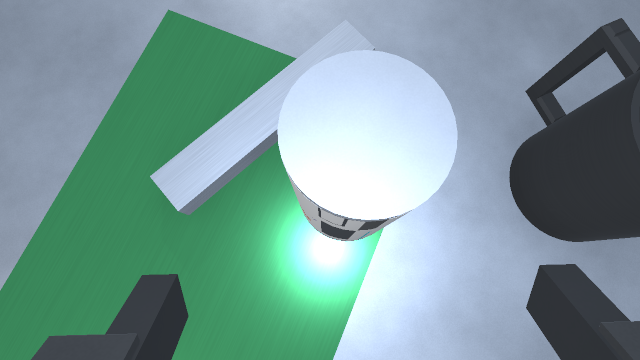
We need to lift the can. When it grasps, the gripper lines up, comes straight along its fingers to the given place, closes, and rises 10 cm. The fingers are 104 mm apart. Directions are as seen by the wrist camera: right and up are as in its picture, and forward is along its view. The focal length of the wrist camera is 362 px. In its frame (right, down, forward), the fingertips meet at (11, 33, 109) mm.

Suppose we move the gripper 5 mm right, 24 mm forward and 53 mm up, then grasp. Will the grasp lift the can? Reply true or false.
true

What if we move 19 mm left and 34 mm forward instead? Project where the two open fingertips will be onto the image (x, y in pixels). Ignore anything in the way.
(169, 265) and (431, 258)

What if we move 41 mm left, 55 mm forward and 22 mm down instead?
(139, 304) and (368, 298)

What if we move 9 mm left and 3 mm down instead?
(154, 302) and (499, 294)

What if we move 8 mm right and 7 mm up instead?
(210, 269) and (555, 260)

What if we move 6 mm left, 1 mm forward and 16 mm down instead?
(166, 344) and (506, 336)

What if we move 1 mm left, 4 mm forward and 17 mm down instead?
(188, 342) and (519, 334)
